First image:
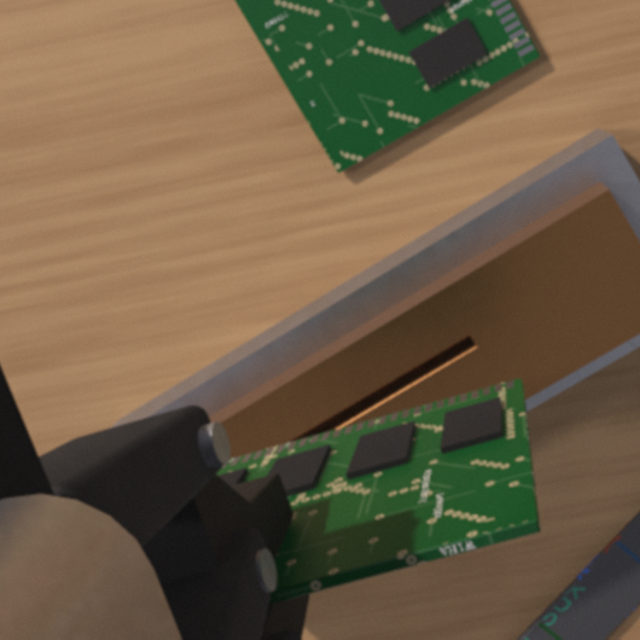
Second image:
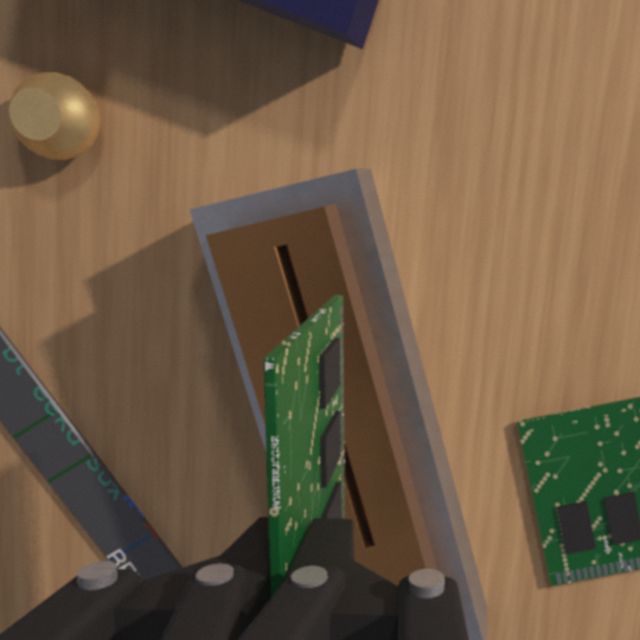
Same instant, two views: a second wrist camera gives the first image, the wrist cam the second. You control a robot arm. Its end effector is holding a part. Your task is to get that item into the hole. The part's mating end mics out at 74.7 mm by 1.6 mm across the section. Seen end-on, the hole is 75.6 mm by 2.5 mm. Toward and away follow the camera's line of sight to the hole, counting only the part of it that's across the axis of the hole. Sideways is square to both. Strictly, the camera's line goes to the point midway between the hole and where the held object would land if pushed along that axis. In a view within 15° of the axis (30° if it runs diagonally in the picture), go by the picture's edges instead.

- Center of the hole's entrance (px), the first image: [311, 436]
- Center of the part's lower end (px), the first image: [310, 440]
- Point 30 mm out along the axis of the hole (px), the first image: [278, 505]
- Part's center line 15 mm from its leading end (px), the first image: [291, 477]
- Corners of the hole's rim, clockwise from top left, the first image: [155, 521], [466, 337], [472, 348], [162, 531]
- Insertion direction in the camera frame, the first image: [0.00, -0.19, 0.98]
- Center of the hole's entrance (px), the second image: [327, 402]
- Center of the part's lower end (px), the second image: [340, 476]
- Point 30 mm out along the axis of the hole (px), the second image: [295, 448]
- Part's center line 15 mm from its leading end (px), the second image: [327, 507]
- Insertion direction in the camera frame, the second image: [-0.01, -0.20, 0.98]
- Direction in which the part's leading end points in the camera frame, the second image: [-0.03, -0.19, 0.98]
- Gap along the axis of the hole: 26 mm
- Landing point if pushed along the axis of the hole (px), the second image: [361, 433]
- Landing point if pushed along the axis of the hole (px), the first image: [334, 390]

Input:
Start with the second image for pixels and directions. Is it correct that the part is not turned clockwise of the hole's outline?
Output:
No

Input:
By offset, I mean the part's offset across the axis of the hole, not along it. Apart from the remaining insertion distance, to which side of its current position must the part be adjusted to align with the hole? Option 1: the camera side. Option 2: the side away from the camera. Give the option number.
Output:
1

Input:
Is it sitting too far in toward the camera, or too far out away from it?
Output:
Too far out away from it

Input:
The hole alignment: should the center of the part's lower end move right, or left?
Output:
Left

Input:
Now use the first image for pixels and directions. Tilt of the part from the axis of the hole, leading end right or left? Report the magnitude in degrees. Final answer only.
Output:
Right, 1°
